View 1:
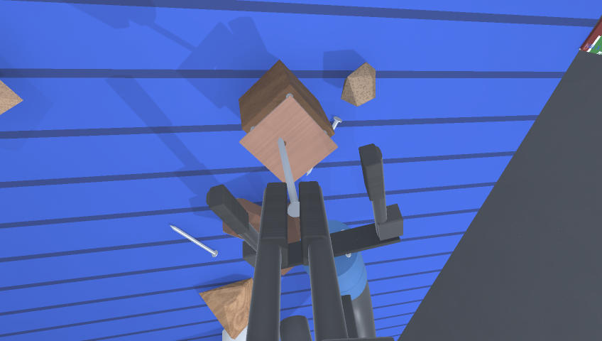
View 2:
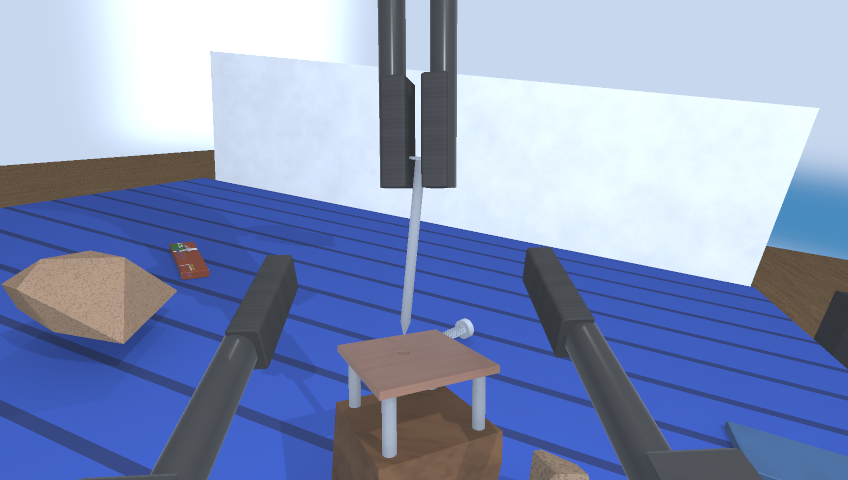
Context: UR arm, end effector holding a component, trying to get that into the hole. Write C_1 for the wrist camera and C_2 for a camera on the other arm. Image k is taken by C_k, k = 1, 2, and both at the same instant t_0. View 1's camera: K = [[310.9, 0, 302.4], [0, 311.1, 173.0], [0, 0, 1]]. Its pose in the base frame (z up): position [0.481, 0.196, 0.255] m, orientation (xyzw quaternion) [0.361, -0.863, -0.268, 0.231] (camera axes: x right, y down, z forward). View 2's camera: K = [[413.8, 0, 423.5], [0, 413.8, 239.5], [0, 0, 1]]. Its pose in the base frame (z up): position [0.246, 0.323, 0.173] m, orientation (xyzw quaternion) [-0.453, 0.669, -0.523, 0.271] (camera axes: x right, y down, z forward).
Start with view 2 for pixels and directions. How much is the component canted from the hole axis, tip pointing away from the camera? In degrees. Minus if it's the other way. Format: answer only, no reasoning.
8

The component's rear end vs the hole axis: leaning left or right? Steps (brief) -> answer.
Tip at (404, 335)
50 mm back along its center line: (415, 217)
If it were straight, that would be at (403, 214)
The difference has a component of 11.5 px right
At about 2.52 px/mm, that's 11.5 / 2.52 = 4.6 mm
Its rear end leans asin(4.6 / 50) = 5° that way, so its tip points left
Answer: Right

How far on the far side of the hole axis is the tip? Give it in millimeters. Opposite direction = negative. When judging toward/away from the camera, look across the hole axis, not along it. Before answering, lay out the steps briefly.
View 2: tip at (404, 335), hole at (403, 352)
View 1: tip at (279, 137), hole at (282, 143)
Let g be the gap along the axis, d the offset away from view 2's camera, and s the offset to the right in view 2
s ≈ 0.3 mm
In view 2 it looks 7.0 mm out along the axis: 0.94 g + 0.35 d = 7.0
In view 1 it looks -4.0 mm out along the axis: 0.4 g - 0.86 d - 0.33 s = -4.0
Solving: g = 4.9 mm, d = 6.8 mm
Answer: 6.8

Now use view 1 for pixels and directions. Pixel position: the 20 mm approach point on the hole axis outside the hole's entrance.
(282, 156)

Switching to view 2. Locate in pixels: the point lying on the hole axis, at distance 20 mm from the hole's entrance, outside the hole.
(403, 303)

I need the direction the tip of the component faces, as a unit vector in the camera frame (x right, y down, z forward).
[-0.10, 0.97, 0.21]

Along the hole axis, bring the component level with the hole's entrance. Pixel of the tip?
(404, 346)

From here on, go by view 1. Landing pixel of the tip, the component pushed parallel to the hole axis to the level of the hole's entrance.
(279, 134)
